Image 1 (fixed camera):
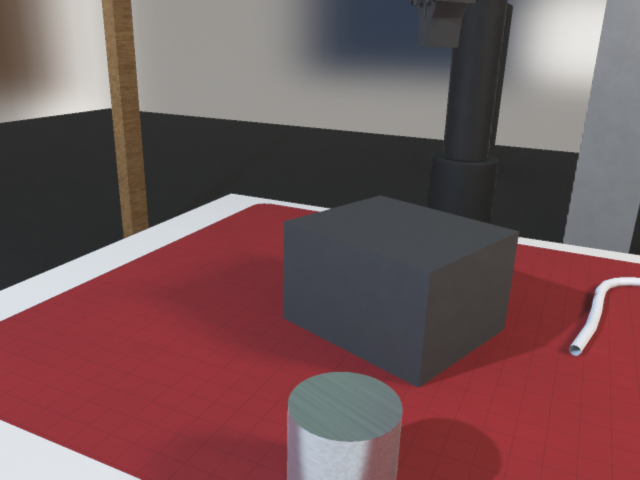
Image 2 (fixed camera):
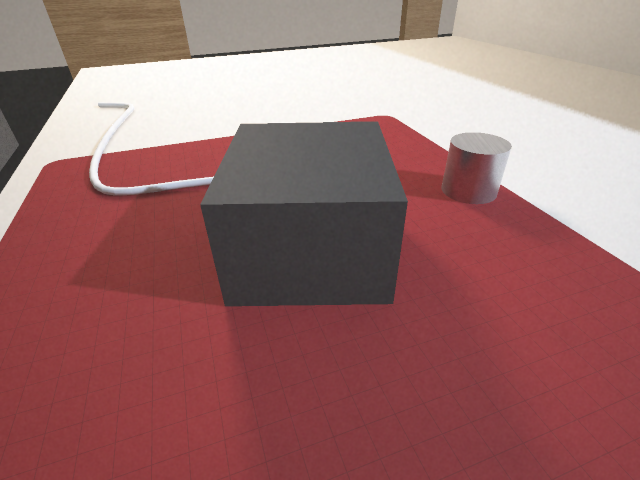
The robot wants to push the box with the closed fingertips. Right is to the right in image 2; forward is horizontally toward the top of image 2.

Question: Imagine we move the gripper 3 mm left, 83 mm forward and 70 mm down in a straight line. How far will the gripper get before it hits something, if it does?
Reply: All the way
